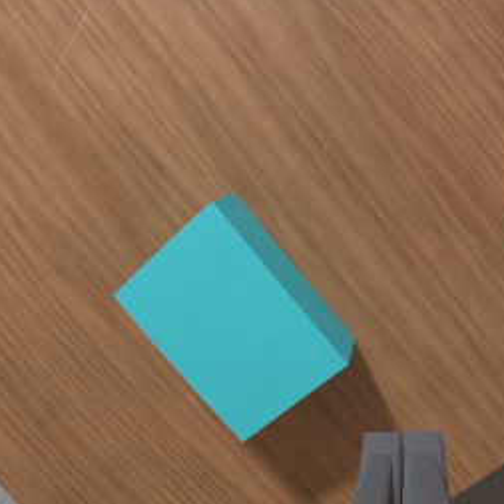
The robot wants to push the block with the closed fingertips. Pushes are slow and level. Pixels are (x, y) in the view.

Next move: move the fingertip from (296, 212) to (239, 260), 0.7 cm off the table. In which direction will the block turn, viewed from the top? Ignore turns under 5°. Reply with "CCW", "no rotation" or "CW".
CCW
